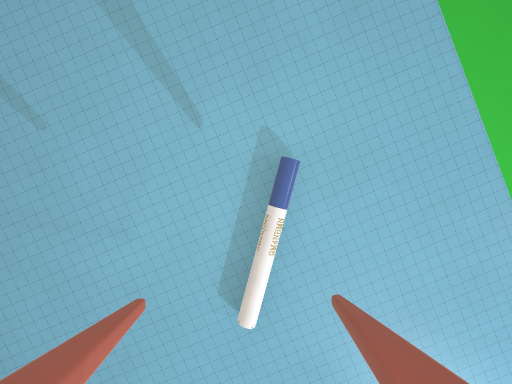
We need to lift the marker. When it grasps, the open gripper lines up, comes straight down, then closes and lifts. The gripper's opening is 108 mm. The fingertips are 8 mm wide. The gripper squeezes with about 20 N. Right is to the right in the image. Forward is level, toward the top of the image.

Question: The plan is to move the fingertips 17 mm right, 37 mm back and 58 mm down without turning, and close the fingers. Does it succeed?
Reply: Yes.
